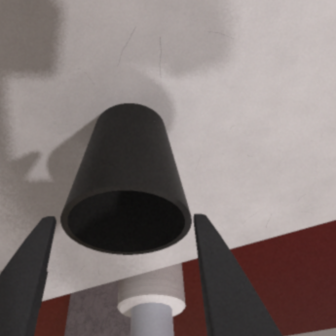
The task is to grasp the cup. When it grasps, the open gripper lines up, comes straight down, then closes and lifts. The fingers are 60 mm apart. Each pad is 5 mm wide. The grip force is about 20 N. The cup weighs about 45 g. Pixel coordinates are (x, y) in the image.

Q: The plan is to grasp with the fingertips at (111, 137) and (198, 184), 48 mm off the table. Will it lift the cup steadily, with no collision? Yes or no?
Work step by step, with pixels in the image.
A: Way in: clear.
The fingers overlap it by 24 mm from their tips.
They meet a corner or a slope.
That's too steep for friction to hold.
Answer: No
